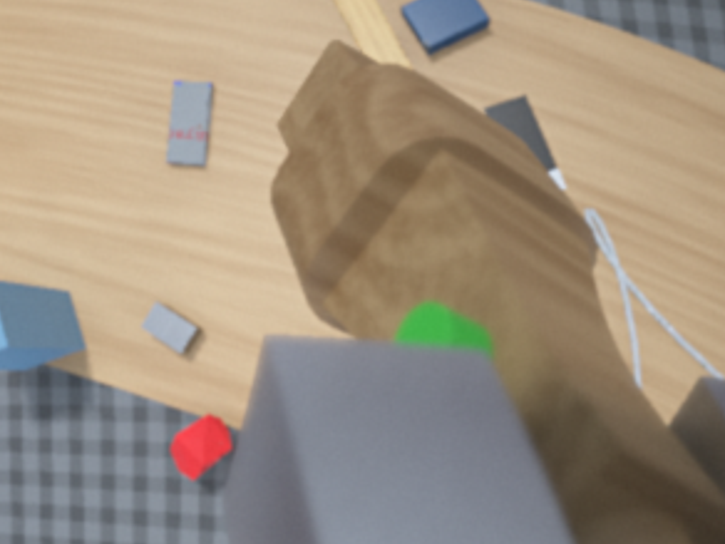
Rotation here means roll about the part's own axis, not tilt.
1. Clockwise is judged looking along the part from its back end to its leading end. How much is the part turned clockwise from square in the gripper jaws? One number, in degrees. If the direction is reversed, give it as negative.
21
